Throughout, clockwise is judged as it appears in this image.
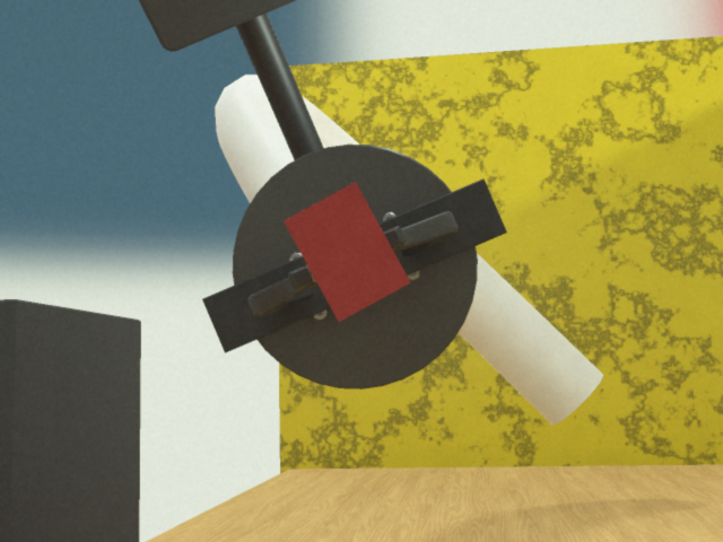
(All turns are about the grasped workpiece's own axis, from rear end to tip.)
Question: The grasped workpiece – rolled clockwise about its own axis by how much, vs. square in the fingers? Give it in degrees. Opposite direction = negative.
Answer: -5
